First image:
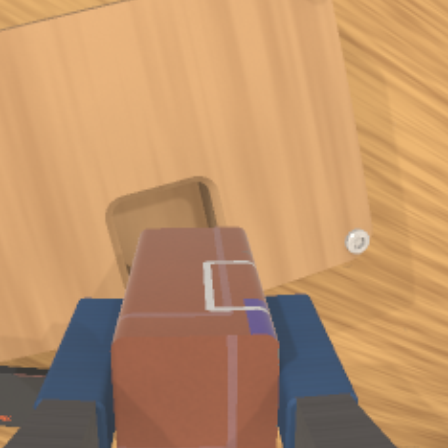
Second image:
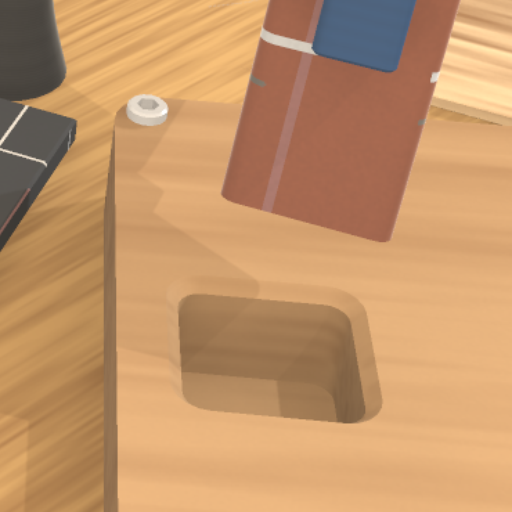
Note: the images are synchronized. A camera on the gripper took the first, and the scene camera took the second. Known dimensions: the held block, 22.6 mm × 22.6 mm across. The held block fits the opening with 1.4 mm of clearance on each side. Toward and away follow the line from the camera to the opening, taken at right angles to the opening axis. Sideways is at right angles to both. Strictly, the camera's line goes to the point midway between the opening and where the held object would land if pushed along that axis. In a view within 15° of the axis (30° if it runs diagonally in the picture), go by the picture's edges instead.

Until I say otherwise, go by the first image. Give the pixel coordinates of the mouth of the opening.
[171, 239]
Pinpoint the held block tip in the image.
[193, 277]
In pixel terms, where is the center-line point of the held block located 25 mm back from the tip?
[194, 324]
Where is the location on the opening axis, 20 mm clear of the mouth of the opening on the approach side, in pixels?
[187, 269]
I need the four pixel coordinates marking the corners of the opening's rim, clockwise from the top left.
[109, 207], [208, 180], [228, 269], [134, 296]
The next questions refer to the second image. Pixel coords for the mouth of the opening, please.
[270, 345]
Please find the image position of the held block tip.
[310, 188]
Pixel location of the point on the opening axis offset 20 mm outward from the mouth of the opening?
[290, 236]
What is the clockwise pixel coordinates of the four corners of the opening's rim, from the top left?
[178, 281], [350, 296], [370, 415], [184, 398]
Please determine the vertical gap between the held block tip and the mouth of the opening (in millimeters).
28
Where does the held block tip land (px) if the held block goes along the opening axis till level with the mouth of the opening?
[281, 346]
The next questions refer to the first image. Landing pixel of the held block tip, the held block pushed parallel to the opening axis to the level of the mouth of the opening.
[169, 234]
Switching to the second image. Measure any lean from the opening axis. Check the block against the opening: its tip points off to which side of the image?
Left
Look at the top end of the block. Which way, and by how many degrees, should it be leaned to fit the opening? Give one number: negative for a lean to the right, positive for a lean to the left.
+4°
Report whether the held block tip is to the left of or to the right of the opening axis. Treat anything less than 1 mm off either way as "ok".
Right
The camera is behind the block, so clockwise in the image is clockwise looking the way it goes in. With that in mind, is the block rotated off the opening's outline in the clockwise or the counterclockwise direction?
It's rotated off in the clockwise direction.
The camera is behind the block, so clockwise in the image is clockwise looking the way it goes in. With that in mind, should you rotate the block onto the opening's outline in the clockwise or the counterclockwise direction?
Rotate it in the counterclockwise direction.
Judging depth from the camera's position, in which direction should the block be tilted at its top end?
Toward the camera's position
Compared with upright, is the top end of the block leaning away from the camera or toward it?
away
